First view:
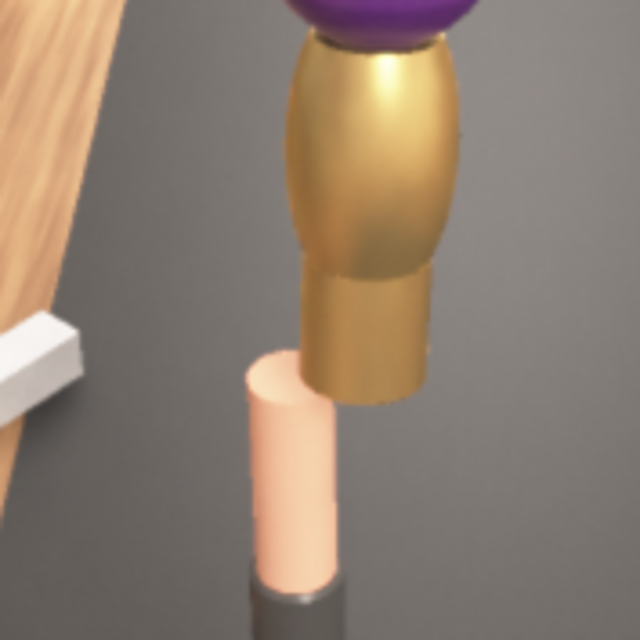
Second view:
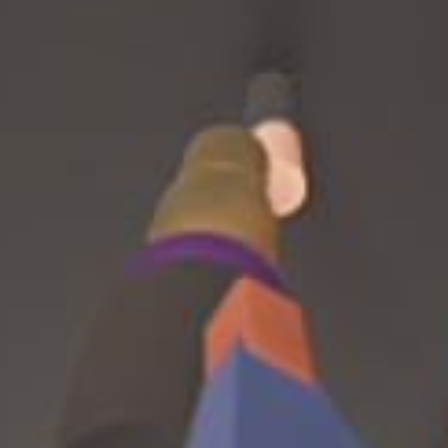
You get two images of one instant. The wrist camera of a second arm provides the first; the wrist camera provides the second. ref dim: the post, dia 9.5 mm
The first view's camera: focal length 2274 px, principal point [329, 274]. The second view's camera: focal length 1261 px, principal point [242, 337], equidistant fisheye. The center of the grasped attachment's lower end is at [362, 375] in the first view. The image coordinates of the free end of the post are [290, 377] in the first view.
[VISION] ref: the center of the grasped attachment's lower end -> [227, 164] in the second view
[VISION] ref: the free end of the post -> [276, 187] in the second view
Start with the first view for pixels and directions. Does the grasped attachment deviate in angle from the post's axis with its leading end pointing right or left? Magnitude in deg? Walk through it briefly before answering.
Leading end at [362, 375]
30 mm back along its center line: [373, 120]
If it were straight, that would be at [360, 142]
The difference has a component of 14.1 px right
At about 9.81 px/mm, that's 14.1 / 9.81 = 1.4 mm
Its rear end leans asin(1.4 / 30) = 3° that way, so its leading end points left
Final answer: 3° left

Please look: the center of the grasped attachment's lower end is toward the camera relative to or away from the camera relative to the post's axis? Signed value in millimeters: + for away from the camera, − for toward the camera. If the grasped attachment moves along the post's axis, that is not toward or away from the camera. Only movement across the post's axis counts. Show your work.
The first view: leading end at [362, 375], post at [290, 377]
The second view: leading end at [227, 164], post at [276, 187]
Let g be the gap along the axis, d the offset away from the first view's camera, and s the offset to the right in the first view
s ≈ 7.9 mm
In the first view it looks 0.0 mm out along the axis: 0.78 g + 0.62 d - 0.01 s = 0.0
In the second view it looks -4.1 mm out along the axis: 0.26 g + 0.96 d - 0.07 s = -4.1
Solving: g = 3.9 mm, d = -4.7 mm
Final answer: -4.7

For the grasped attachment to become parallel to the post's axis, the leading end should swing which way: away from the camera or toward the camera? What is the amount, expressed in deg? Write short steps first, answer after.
If it were straight, the grasped attachment would be seen about 52° from end-on
It's seen about 61° from end-on
Its rear end leans 61 - 52 = 9° away from the camera, so its leading end points toward the camera
Final answer: 9° away
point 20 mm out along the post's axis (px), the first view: [285, 229]
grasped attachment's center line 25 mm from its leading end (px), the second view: [214, 234]
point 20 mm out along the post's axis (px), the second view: [278, 223]
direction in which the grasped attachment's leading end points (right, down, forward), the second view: [0.06, -0.52, 0.85]
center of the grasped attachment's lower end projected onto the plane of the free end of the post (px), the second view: [228, 158]
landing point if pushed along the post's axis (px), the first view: [362, 402]

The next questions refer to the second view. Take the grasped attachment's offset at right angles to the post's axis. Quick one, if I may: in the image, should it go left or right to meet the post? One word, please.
right

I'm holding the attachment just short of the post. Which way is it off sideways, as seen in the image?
Left.

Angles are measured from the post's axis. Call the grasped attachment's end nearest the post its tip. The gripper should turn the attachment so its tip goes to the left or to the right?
So the tip goes to the left.
